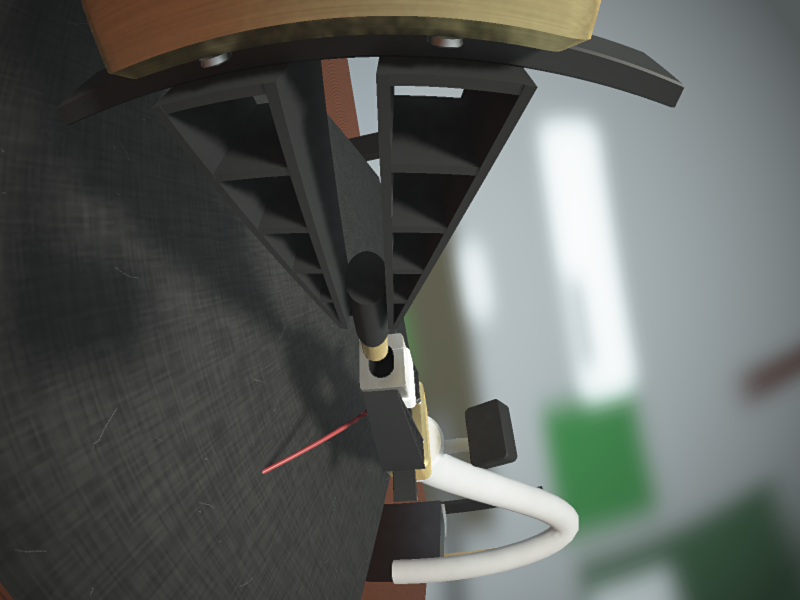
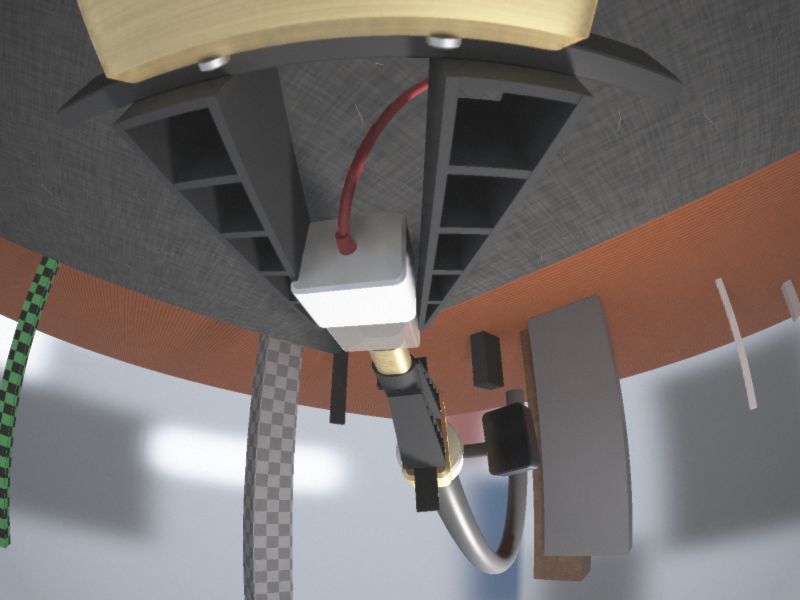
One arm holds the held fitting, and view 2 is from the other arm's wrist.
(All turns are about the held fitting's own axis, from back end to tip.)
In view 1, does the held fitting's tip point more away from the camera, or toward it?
Away
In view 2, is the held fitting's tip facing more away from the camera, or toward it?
Toward
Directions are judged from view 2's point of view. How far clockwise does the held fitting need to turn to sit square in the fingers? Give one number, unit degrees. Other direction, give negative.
-4
